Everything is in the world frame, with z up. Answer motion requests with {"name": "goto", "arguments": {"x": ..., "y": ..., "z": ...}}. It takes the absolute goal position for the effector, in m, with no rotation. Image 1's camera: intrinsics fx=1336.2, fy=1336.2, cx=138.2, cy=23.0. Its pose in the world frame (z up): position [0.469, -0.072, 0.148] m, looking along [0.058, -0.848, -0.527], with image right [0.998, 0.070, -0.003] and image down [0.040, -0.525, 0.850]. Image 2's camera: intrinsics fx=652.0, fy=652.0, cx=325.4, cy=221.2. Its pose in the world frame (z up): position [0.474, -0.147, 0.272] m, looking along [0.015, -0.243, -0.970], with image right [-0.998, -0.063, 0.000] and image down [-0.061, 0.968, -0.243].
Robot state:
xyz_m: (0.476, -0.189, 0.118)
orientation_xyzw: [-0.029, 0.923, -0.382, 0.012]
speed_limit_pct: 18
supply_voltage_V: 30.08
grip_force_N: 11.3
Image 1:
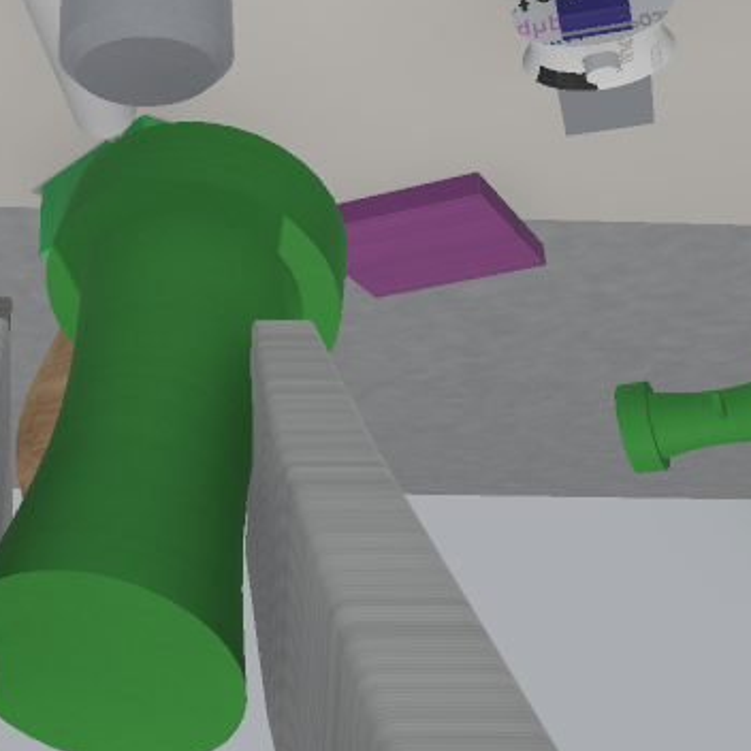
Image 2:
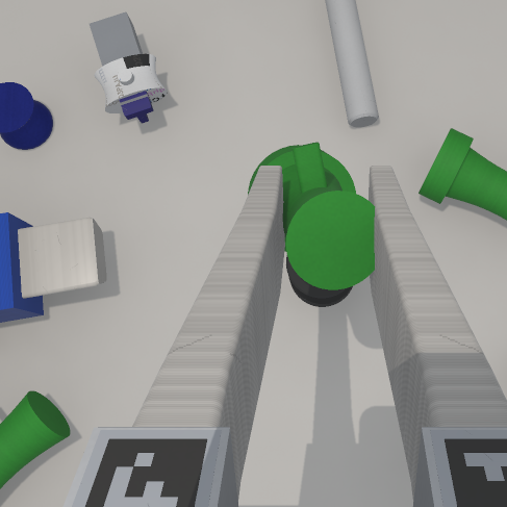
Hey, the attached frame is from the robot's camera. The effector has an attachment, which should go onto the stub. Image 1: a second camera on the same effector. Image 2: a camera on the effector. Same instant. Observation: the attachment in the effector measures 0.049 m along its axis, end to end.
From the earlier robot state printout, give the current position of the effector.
(0.476, -0.189, 0.118)
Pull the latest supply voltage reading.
30.08 V
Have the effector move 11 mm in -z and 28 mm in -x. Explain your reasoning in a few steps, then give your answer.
Now at (0.476, -0.189, 0.118)
Move by (-0.028, 0.000, -0.011)
x: 0.476 - 0.028 = 0.448
y: -0.189 + 0.000 = -0.189
z: 0.118 - 0.011 = 0.107
=> {"name": "goto", "arguments": {"x": 0.448, "y": -0.189, "z": 0.107}}
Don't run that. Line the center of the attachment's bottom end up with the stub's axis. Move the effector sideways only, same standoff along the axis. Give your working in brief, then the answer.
Now at (0.476, -0.189, 0.118)
Move by (-0.007, 0.008, 0.000)
x: 0.476 - 0.007 = 0.469
y: -0.189 + 0.008 = -0.181
z: 0.118 + 0.000 = 0.118
=> {"name": "goto", "arguments": {"x": 0.469, "y": -0.181, "z": 0.118}}
